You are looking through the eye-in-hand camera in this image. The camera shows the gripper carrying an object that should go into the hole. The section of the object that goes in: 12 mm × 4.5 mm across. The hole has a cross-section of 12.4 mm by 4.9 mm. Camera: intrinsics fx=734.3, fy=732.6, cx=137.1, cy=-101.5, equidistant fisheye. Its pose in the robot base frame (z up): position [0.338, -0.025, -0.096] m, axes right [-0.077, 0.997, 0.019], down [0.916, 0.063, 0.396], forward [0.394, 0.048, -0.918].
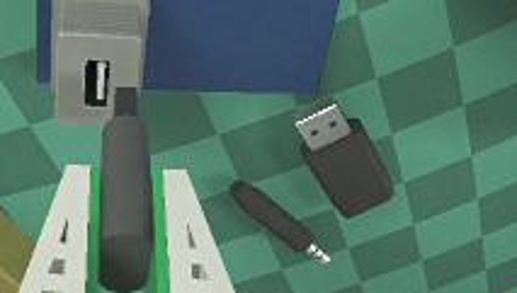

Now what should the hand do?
Move the object 6 mm left and 4 mm to the near side. Then guide it straight in.

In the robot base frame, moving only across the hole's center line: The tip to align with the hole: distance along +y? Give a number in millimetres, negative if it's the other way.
-6

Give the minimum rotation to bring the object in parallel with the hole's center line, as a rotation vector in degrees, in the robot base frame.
[0, 0, 0]

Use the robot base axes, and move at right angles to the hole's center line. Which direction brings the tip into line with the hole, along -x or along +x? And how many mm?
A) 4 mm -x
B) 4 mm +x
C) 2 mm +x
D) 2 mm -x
A

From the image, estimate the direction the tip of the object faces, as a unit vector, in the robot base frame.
[0.00, 0.00, -1.00]

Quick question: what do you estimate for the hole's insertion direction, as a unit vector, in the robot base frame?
[0.00, 0.00, -1.00]

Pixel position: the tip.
[124, 108]

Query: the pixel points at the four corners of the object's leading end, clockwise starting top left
[115, 85], [137, 86], [132, 130], [111, 129]

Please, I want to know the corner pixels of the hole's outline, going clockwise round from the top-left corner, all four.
[85, 59], [109, 60], [106, 106], [83, 105]

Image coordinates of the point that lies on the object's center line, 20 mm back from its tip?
[124, 174]

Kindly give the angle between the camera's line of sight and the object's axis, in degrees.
39.5

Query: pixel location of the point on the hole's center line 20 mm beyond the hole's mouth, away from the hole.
[93, 147]

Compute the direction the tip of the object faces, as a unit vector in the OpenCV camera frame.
[-0.01, -0.39, 0.92]

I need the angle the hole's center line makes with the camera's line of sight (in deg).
37.8

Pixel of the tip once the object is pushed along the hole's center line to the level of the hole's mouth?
[124, 98]

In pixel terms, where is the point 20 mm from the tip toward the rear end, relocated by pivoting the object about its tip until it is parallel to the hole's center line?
[124, 175]

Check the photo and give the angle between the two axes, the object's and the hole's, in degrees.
0.4
